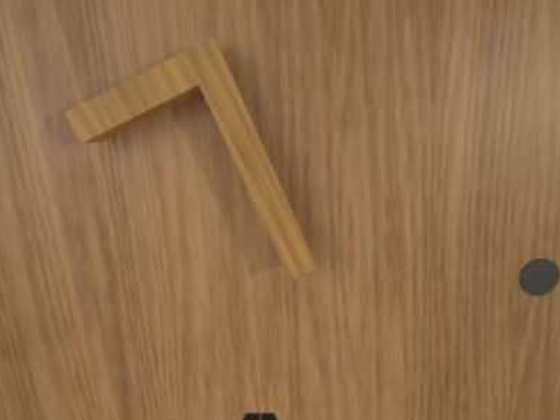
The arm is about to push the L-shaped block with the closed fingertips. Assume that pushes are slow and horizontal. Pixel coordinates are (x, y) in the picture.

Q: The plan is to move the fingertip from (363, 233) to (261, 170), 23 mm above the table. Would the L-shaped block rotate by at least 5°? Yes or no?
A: Yes
